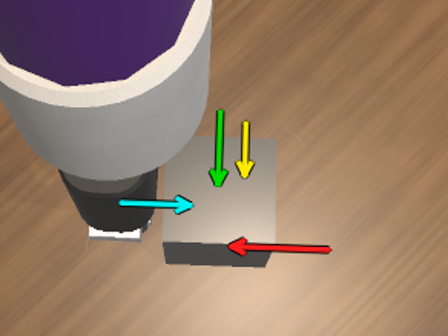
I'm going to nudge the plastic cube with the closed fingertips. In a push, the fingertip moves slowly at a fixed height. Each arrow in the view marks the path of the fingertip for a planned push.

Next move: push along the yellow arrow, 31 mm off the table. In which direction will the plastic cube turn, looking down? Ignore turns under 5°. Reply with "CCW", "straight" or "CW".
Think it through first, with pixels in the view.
The push goes from (245, 122) to (244, 175).
In the view, it goes mostly down.
The center of mass is at (218, 204).
The push's line passes right of the center of mass.
Pushing down, right of the center of mass, turns it clockwise.
Answer: CW
